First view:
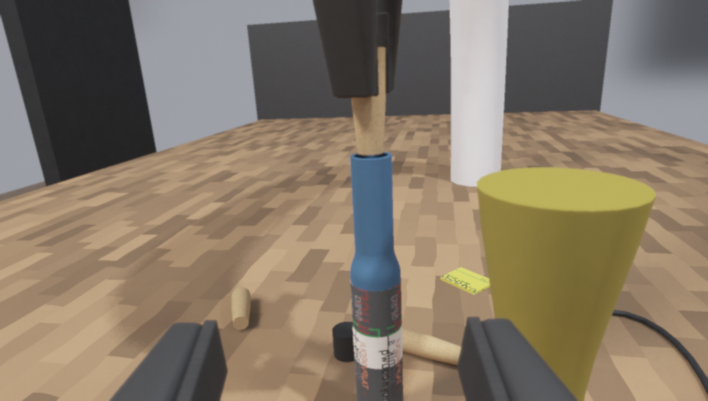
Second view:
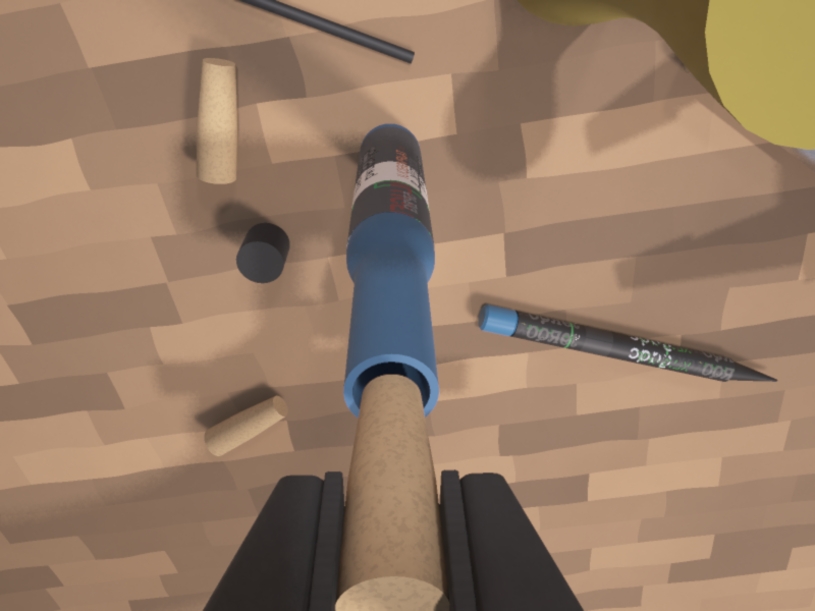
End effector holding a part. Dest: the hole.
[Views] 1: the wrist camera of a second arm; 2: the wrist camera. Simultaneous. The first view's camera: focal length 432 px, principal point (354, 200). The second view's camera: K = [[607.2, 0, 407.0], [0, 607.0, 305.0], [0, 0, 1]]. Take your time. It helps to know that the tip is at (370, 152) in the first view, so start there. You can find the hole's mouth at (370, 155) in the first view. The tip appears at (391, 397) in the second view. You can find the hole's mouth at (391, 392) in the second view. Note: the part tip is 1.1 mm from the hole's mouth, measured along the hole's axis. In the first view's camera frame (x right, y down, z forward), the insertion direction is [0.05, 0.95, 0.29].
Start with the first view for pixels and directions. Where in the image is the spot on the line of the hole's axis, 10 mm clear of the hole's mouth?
(369, 128)
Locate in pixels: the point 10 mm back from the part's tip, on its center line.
(369, 125)
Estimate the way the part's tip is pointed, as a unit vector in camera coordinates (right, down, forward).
[0.05, 0.95, 0.29]
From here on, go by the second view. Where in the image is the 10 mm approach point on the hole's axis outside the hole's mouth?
(391, 436)
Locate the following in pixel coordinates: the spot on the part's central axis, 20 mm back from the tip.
(392, 495)
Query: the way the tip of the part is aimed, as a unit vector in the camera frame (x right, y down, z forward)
[-0.03, -0.52, 0.85]
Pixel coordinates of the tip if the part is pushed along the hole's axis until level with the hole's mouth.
(391, 393)
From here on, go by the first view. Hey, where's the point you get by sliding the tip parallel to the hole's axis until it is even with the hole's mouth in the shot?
(370, 155)
